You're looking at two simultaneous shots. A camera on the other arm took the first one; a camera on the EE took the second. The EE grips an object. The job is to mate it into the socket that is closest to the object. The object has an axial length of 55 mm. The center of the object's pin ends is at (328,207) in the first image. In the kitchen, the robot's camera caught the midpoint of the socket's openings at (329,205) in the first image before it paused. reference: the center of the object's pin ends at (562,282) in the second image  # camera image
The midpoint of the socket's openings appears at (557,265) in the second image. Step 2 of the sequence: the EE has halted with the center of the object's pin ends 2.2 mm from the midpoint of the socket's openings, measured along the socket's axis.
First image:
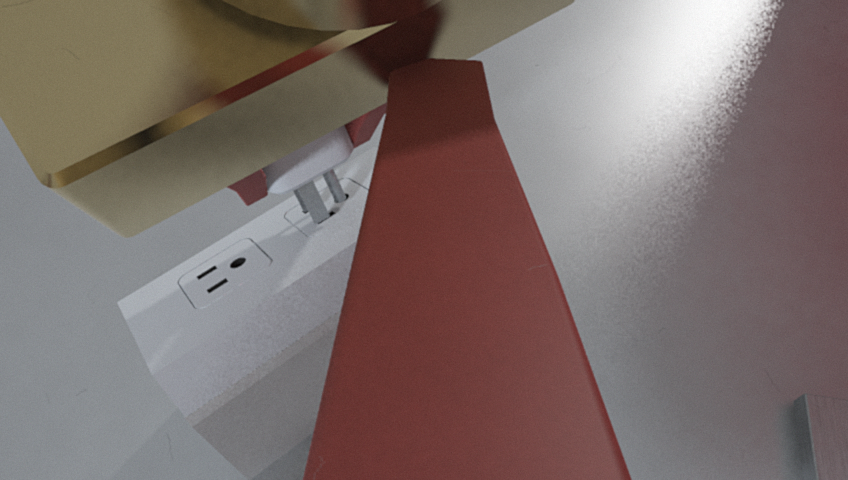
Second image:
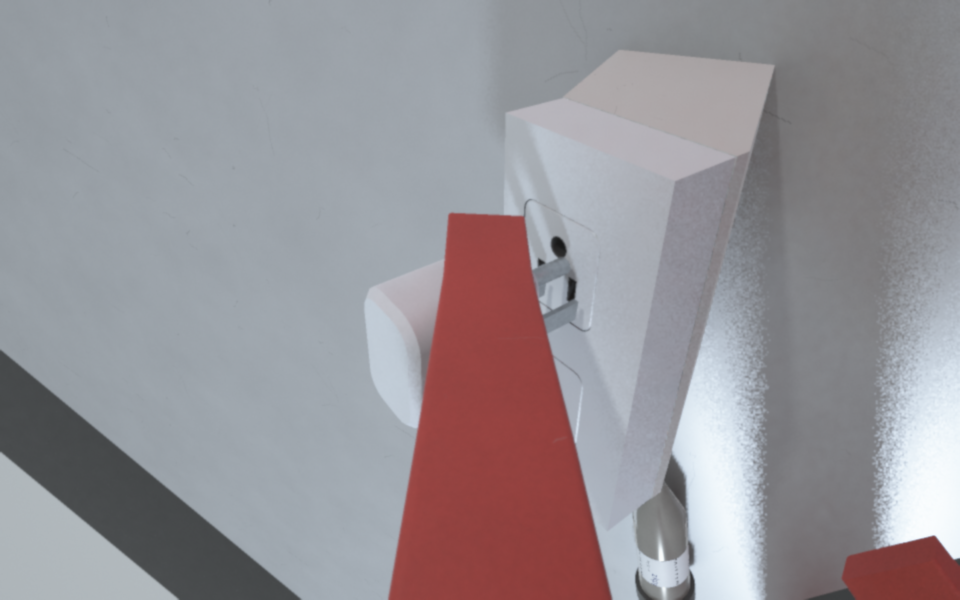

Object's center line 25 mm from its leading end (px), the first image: (302,153)
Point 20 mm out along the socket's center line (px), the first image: (309,163)
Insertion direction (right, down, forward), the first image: [0.29, 0.77, 0.56]
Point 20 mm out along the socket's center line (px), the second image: (500,290)
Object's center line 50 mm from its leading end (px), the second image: (405,355)
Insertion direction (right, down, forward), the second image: [0.80, -0.35, 0.49]
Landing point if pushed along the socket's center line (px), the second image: (568,279)
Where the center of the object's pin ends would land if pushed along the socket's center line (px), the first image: (330,212)
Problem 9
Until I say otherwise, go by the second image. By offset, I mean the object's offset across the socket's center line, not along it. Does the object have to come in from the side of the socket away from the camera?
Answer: No
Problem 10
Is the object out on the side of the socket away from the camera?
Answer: No
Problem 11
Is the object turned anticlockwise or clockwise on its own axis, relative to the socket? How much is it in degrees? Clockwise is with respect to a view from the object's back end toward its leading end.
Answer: Clockwise, 5.3°
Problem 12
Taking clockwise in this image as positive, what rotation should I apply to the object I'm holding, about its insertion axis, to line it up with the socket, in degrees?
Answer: -5.3°
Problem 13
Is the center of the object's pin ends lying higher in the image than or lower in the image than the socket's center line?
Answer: Lower
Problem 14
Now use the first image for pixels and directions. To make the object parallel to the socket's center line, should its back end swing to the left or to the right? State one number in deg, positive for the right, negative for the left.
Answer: 0.4
